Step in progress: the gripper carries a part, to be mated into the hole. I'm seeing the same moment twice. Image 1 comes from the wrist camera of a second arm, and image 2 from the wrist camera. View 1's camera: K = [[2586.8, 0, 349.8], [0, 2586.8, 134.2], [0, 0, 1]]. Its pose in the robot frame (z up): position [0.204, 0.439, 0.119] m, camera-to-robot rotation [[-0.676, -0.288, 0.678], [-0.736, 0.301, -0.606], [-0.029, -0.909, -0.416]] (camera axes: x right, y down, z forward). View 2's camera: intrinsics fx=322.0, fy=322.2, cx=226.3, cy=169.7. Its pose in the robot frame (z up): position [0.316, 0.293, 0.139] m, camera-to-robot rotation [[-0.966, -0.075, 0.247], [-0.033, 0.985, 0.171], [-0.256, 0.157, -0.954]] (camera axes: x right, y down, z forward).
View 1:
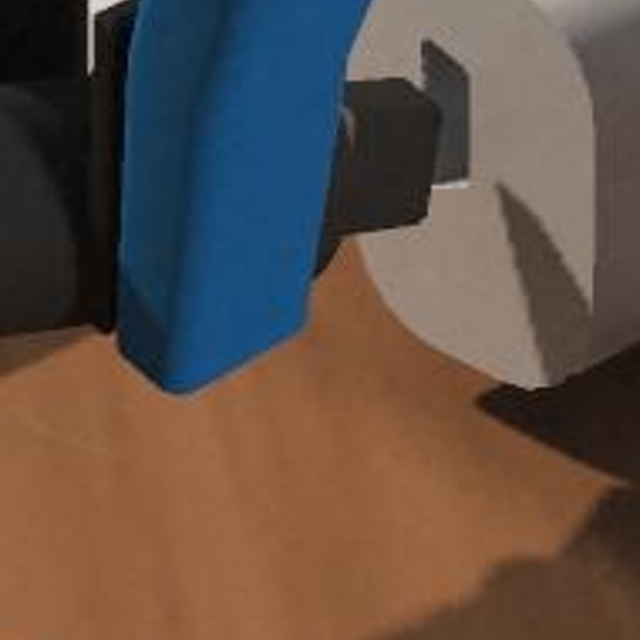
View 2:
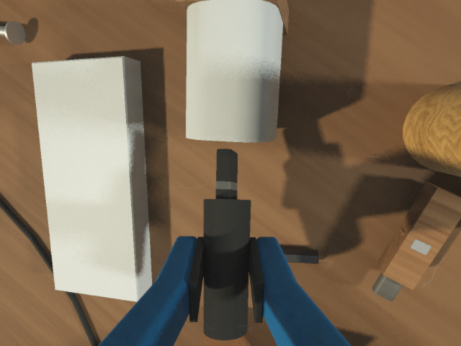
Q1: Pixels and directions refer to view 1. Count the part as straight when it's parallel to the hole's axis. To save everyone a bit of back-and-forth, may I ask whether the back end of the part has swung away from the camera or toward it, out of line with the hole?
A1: Toward
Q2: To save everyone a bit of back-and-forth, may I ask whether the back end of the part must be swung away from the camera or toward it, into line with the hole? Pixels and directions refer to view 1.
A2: Away
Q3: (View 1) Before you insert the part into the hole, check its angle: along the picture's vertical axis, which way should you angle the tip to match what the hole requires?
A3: Up
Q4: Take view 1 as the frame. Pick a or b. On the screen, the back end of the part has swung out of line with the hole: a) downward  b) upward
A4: b
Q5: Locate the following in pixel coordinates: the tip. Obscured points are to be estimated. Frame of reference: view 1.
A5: (413, 158)
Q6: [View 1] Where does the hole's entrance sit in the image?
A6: (446, 120)
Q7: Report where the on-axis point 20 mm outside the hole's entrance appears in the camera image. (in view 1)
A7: (266, 195)
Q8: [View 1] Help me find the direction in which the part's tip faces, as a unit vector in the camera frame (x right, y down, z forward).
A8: [0.66, -0.07, 0.75]
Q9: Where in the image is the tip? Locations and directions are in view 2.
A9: (228, 151)
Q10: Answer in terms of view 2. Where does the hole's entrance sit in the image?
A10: (224, 137)
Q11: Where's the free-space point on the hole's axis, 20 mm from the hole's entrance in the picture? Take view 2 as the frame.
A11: (222, 193)
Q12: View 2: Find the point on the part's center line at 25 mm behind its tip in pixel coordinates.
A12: (227, 222)
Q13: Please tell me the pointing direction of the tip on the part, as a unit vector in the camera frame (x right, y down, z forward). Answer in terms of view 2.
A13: [0.02, -0.99, 0.11]
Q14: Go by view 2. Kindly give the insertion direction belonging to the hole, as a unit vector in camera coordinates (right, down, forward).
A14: [0.03, -0.98, -0.17]
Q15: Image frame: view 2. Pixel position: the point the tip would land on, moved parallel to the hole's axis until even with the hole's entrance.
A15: (228, 137)
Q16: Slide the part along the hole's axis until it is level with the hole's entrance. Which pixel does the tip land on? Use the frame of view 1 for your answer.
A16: (455, 140)
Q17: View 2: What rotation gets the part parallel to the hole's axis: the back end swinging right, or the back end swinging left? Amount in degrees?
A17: left, 1 degree
